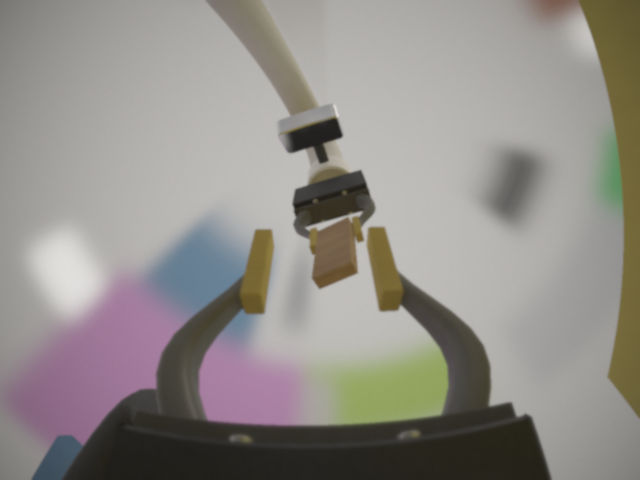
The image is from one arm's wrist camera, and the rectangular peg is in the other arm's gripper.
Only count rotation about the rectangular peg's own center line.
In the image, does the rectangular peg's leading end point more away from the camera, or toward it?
Toward
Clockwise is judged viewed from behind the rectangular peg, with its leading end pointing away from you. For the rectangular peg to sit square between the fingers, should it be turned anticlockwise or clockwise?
Anticlockwise
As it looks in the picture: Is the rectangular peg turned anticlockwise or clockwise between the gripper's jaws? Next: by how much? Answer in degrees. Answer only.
Anticlockwise, 12°
